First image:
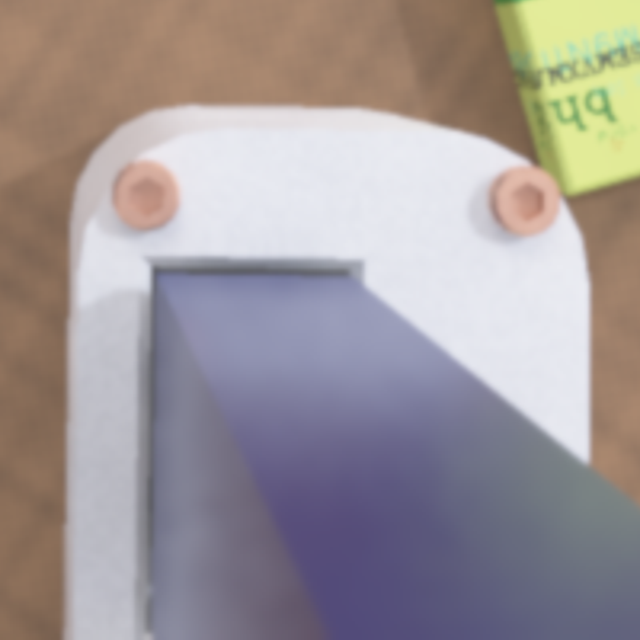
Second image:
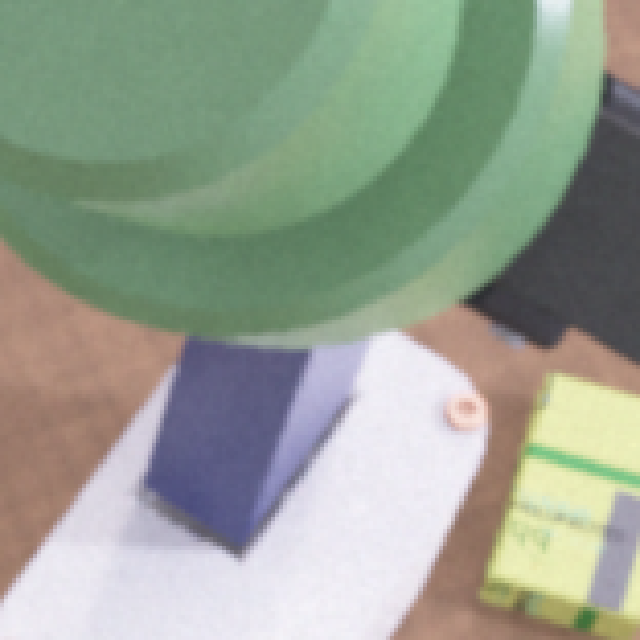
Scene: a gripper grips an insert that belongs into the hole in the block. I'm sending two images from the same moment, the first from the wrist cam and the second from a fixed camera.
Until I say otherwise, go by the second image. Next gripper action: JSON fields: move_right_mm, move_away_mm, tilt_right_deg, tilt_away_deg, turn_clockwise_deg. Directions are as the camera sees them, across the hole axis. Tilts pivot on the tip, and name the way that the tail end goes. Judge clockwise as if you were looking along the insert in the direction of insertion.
{"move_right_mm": 0.0, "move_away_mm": -0.1, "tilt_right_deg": 0, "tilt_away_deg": 0, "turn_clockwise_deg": 0}
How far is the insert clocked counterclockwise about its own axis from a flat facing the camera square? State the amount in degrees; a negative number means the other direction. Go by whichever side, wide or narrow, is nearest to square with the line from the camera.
-15
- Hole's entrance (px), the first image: (250, 453)
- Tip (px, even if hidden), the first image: (251, 455)
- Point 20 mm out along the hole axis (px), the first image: (281, 518)
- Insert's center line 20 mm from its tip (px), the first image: (284, 521)
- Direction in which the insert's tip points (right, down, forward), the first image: [-0.01, 0.06, 1.00]
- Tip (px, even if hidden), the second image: (246, 439)
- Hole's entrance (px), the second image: (245, 444)
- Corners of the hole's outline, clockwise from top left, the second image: (250, 333), (353, 394), (239, 557), (135, 493)
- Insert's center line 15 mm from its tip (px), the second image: (263, 390)
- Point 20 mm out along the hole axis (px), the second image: (267, 377)
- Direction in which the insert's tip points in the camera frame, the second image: [0.01, 0.34, 0.94]
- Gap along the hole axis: 1 mm
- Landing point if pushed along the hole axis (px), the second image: (245, 443)
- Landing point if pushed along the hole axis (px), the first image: (250, 452)
